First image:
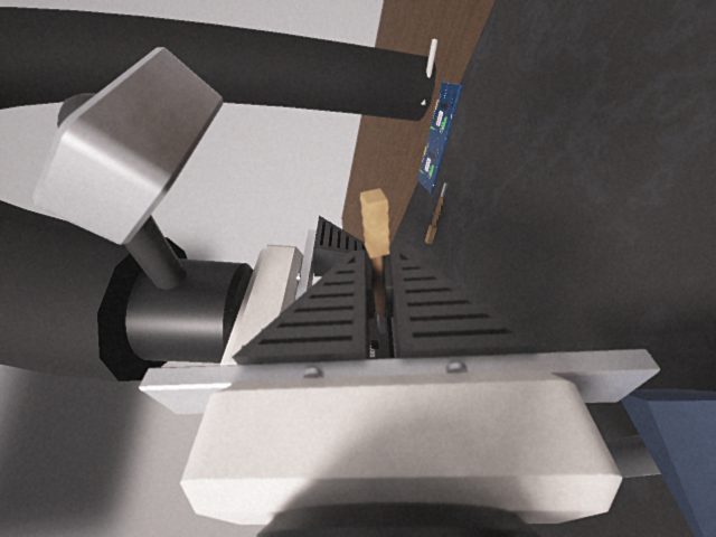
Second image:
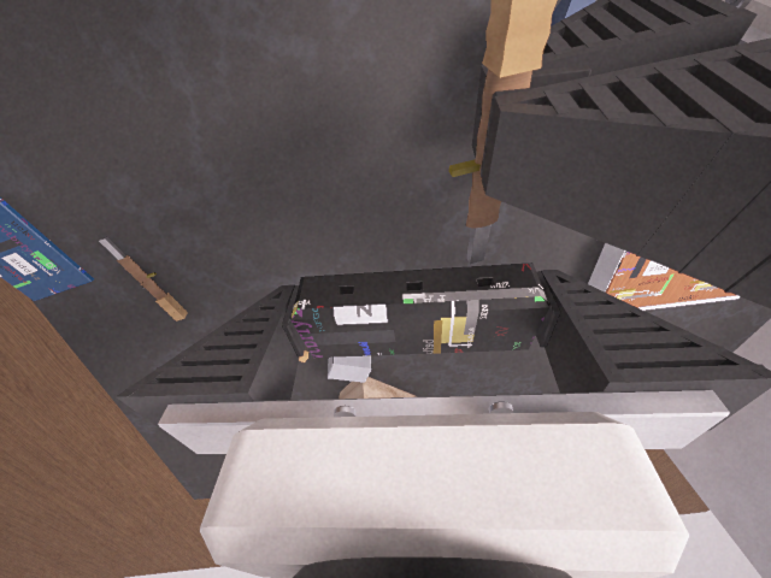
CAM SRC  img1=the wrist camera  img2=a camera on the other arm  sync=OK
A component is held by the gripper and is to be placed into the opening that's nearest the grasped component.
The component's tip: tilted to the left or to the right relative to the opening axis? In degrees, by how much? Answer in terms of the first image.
right, 2.6°
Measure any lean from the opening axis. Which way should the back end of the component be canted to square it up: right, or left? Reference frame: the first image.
It should be canted right.
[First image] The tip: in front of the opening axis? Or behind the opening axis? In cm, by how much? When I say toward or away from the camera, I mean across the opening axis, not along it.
behind, 0.4 cm
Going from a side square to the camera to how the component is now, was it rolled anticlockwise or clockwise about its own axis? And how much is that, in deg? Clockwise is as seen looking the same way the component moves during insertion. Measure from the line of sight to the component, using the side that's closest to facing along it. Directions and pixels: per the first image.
Unclear from this view: somewhere between 11.0° clockwise and 21.0° anticlockwise. A closer look or another angle would help.
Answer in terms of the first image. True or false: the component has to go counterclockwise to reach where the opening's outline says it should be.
False.
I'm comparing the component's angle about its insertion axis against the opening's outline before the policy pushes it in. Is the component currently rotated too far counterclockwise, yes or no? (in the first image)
Yes.
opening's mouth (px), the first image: (375,343)
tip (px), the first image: (381,329)
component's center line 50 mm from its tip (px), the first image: (376,250)
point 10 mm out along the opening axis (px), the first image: (375,332)
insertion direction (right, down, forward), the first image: [0.04, 0.70, 0.71]
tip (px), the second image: (475,259)
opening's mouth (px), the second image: (485,281)
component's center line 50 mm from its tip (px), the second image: (509,70)
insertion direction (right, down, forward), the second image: [0.10, 0.62, 0.78]
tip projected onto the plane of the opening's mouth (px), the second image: (472,274)
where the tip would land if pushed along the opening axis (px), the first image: (381,337)
